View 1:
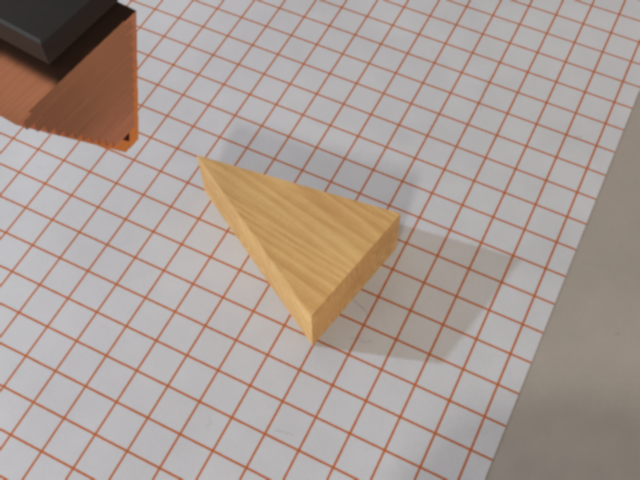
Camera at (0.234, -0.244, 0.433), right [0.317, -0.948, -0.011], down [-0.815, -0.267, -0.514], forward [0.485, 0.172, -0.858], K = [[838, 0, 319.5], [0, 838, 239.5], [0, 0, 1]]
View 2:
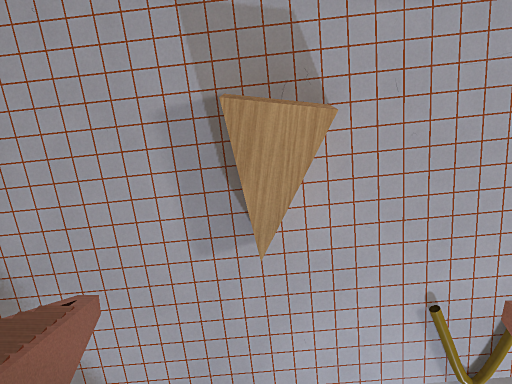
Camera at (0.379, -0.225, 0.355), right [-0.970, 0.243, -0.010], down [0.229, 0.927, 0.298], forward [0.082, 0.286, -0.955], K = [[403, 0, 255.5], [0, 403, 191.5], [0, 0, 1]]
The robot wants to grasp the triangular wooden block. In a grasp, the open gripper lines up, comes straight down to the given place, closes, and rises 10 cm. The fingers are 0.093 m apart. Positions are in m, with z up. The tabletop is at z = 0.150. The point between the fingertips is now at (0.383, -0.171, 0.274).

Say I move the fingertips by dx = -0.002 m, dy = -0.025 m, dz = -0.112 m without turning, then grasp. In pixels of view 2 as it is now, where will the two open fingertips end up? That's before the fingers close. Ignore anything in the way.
(174, 127) and (369, 129)

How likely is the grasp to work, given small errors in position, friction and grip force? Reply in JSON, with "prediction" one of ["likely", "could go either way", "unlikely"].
{"prediction": "likely"}

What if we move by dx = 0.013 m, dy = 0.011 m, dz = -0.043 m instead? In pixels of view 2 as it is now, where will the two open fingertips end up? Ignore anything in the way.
(124, 268) and (394, 272)

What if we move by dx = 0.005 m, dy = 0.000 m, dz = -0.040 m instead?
(132, 239) and (418, 242)
